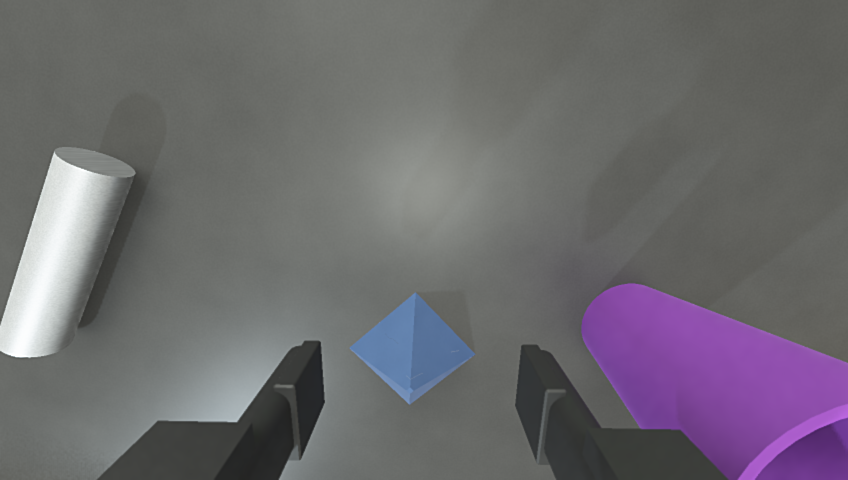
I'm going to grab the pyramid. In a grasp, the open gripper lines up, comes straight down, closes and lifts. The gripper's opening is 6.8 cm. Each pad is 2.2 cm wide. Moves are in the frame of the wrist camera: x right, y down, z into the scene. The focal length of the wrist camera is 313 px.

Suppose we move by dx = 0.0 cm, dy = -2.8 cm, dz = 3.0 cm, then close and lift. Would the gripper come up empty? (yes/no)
yes
